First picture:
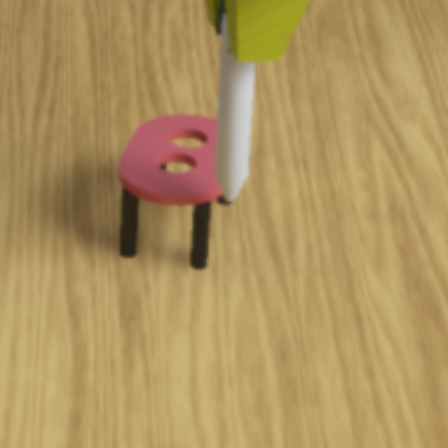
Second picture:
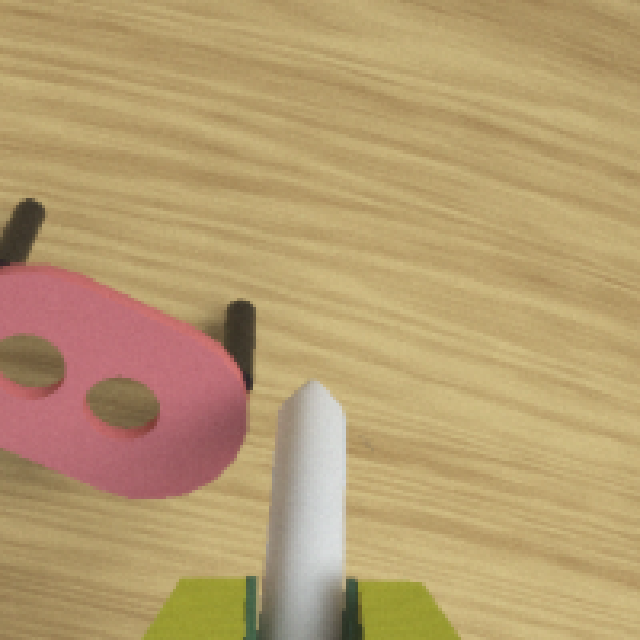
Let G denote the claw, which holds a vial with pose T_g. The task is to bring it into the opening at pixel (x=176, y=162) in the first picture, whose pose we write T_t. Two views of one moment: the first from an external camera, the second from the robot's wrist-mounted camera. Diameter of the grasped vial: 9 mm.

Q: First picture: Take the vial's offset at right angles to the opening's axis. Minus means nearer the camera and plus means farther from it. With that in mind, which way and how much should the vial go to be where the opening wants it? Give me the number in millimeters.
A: +23.8 mm
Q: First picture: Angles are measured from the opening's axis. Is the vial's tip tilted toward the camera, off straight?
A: Yes.
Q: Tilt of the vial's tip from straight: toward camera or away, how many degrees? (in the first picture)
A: Toward, 2°
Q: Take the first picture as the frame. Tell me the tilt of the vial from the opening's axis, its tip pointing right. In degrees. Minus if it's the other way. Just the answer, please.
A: 1
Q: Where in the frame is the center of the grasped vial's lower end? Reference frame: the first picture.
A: (229, 199)
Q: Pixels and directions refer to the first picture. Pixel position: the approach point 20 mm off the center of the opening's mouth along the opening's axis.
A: (180, 99)
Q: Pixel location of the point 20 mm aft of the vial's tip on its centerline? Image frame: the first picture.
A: (233, 133)
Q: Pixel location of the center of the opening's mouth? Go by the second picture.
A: (121, 409)
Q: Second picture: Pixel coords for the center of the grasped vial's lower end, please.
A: (312, 386)
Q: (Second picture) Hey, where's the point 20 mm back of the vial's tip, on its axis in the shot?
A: (308, 473)
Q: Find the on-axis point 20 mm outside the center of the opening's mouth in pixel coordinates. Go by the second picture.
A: (103, 495)
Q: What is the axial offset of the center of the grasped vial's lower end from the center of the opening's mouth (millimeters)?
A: 2.9
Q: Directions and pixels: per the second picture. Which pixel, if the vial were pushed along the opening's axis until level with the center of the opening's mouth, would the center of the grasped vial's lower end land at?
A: (312, 375)
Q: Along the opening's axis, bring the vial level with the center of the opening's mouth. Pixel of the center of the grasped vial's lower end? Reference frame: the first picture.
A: (228, 208)
